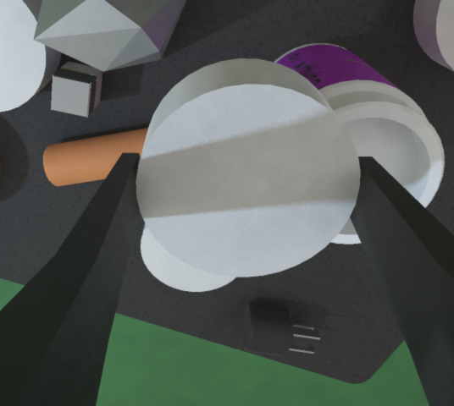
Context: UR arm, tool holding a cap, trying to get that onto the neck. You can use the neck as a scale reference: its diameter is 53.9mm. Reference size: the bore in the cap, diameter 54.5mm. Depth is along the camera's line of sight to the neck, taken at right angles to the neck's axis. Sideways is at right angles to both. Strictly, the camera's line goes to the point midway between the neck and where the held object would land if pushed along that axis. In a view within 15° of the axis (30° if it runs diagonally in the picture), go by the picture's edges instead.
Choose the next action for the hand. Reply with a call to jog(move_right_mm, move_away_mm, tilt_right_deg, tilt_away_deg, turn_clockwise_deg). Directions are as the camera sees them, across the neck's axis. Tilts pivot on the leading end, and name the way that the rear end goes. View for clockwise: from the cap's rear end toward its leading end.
jog(31.8, 29.2, 0, -2, 0)
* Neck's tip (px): (360, 180)
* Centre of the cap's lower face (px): (240, 154)
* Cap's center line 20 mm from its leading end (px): (245, 186)
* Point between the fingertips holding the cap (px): (243, 177)
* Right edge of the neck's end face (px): (440, 150)
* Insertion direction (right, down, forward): [0.05, -0.50, 0.87]
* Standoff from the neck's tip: 7.3 mm
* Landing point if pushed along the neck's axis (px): (238, 144)
